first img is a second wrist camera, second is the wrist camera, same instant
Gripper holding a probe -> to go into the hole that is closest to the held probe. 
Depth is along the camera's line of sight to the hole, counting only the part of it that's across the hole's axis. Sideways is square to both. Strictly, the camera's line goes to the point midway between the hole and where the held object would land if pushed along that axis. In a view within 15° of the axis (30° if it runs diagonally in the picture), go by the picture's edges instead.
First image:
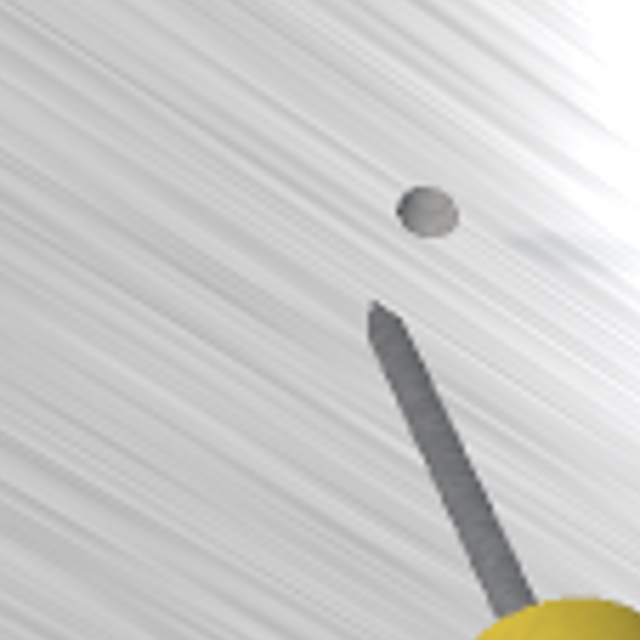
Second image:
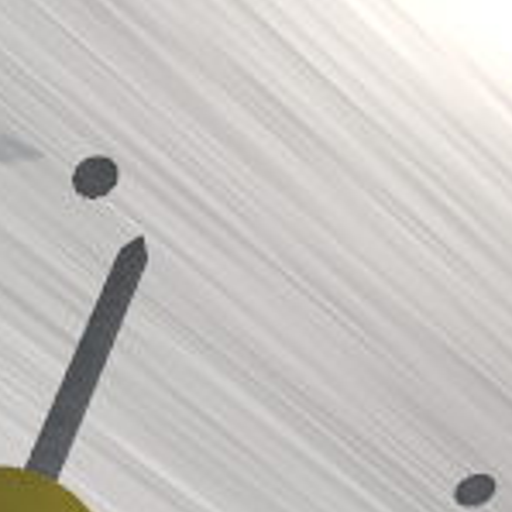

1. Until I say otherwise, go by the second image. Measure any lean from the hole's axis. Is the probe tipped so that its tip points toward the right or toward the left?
Its tip points toward the right.

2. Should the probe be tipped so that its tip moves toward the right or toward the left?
Its tip should move toward the left.
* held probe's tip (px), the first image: (373, 303)
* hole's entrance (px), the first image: (428, 213)
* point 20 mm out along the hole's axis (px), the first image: (366, 419)
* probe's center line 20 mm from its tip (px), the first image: (467, 504)
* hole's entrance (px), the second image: (95, 177)
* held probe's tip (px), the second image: (141, 236)
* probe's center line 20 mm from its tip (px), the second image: (75, 391)
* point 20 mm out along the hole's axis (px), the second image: (152, 319)
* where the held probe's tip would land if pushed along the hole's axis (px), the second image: (116, 175)
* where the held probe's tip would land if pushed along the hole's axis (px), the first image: (401, 213)

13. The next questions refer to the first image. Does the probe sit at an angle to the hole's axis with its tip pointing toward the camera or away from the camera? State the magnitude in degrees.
away, 9 degrees
